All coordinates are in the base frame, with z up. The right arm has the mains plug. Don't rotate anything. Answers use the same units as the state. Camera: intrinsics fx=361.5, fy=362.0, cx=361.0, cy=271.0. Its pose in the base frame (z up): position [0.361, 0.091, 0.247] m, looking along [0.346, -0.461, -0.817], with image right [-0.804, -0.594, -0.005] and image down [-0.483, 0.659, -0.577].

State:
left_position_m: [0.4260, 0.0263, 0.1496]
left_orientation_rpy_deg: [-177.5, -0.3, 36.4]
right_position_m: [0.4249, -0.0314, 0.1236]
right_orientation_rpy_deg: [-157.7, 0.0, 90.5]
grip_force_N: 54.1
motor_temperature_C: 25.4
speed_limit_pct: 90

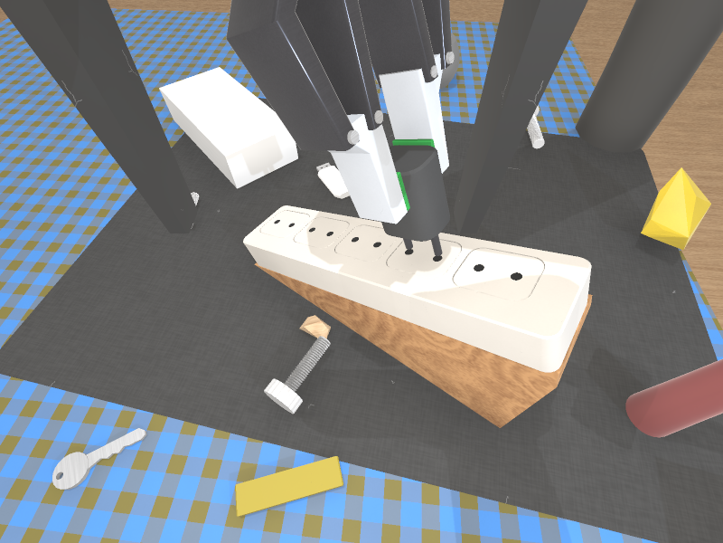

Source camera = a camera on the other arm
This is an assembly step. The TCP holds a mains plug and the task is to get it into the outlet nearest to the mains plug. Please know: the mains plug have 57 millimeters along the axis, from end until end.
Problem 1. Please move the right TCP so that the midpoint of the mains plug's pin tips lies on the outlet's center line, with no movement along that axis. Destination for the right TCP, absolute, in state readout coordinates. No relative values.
[0.4266, -0.0319, 0.1229]
